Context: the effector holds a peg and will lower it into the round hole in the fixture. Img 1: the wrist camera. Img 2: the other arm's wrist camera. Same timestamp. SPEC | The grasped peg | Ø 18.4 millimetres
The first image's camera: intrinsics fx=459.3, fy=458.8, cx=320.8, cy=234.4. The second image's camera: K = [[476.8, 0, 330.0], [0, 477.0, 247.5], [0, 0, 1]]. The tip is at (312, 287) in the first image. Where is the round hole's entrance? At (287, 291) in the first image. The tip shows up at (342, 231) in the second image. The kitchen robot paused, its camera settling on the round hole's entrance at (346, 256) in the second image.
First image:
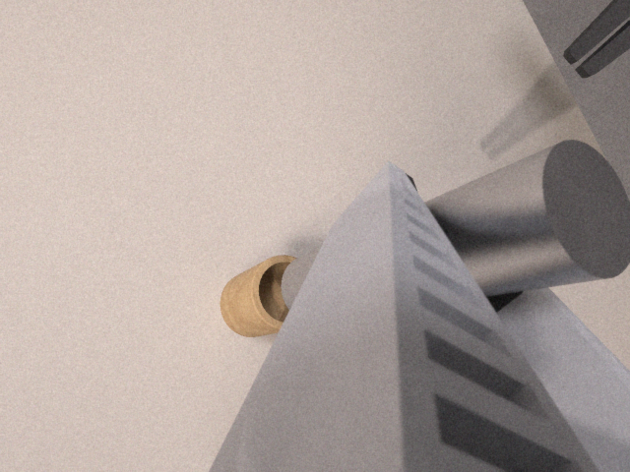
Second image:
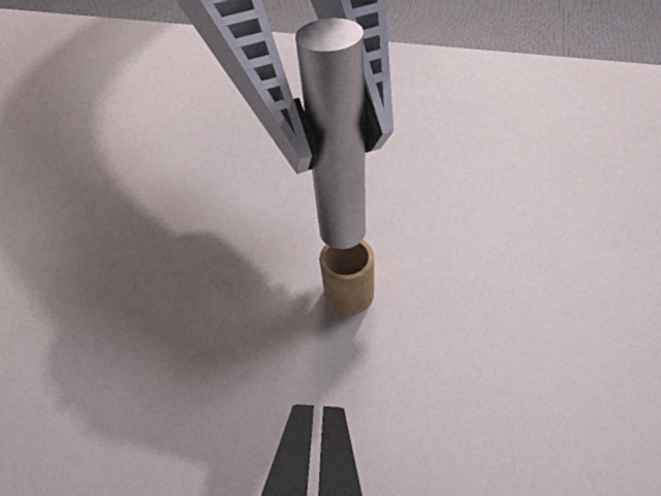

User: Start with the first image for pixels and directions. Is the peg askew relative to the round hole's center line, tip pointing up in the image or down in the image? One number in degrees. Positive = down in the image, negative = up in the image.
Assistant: -1
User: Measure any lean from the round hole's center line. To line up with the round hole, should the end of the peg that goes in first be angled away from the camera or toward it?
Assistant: toward
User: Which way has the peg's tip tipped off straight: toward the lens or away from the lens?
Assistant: Away from the lens, by 2°.
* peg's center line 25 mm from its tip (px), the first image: (361, 273)
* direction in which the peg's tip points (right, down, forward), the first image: [-0.47, 0.23, 0.86]
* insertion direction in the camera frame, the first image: [-0.49, 0.26, 0.83]
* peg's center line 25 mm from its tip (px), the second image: (339, 184)
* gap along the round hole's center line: 15.9 mm
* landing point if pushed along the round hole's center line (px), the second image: (344, 254)
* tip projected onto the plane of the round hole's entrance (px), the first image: (287, 296)
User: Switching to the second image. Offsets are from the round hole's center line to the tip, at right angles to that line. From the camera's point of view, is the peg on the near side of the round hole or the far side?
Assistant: The far side.
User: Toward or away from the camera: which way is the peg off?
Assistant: Away from the camera
